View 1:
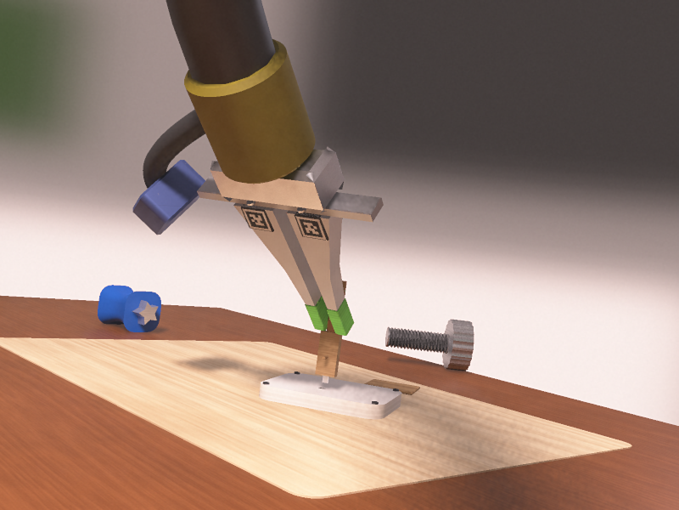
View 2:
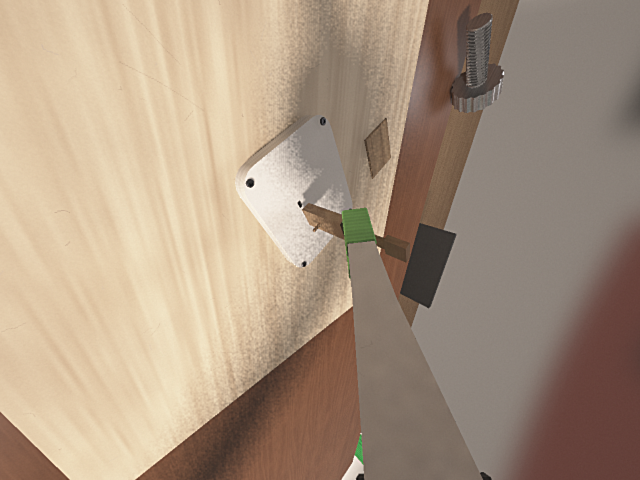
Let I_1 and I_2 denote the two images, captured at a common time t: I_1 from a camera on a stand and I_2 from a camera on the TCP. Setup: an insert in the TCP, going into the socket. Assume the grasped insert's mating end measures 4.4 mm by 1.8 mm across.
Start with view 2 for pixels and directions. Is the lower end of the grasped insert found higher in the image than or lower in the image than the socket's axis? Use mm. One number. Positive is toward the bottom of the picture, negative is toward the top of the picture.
+4
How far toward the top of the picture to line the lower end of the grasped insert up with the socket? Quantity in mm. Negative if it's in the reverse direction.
+4
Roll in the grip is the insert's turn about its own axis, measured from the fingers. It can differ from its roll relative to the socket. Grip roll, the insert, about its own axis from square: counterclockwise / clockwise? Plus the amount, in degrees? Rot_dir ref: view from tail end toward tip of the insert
Can't tell exactly from this view: somewhere between 3° clockwise and 33° counterclockwise. I'd look again from closer, or from another side.
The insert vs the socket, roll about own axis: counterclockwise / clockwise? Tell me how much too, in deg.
Hard to tell from this view: probably between 13° clockwise and 23° counterclockwise. A closer look or another angle would help.
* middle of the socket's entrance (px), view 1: [321, 388]
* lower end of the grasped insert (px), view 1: [325, 382]
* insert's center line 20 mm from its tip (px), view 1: [329, 352]
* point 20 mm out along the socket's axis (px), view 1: [325, 357]
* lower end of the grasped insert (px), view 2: [303, 211]
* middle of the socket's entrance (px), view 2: [300, 204]
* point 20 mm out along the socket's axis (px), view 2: [323, 212]
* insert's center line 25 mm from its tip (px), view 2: [334, 224]
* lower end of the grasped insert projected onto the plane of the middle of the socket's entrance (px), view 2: [298, 210]
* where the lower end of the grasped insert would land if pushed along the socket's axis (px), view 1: [324, 389]
